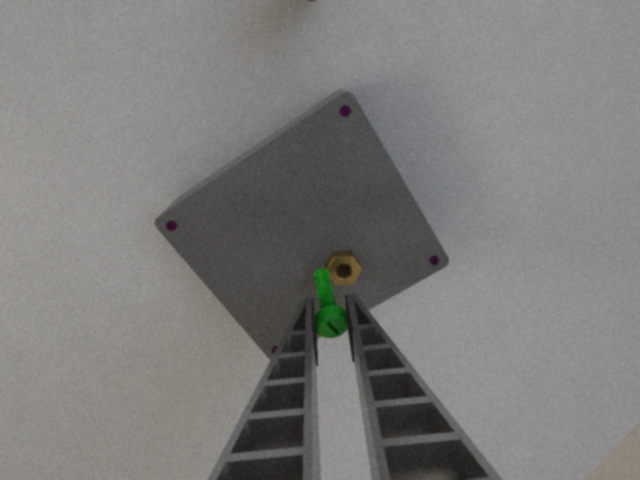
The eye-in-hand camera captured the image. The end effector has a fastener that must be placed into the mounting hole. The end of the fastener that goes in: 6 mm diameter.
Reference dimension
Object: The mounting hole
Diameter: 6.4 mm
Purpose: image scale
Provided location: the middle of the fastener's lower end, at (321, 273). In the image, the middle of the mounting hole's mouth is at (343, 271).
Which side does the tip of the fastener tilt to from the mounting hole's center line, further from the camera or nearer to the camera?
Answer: nearer
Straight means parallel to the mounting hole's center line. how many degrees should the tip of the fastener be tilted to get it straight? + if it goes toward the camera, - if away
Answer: -14°
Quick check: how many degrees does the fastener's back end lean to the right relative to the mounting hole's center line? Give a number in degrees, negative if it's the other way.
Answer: +5
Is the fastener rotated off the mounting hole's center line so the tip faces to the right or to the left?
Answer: left
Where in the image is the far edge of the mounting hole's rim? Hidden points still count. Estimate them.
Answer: (344, 278)
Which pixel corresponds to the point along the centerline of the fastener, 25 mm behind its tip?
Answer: (331, 320)
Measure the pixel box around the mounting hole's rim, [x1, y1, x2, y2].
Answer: [335, 264, 351, 278]
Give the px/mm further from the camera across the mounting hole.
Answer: 2.3
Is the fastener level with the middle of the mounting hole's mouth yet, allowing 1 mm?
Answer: yes
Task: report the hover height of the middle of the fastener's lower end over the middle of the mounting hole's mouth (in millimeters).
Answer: 0.9 mm
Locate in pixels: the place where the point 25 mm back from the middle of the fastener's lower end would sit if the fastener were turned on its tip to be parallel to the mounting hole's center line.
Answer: (323, 307)
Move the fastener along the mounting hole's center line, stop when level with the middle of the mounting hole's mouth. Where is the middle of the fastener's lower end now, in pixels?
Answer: (321, 272)
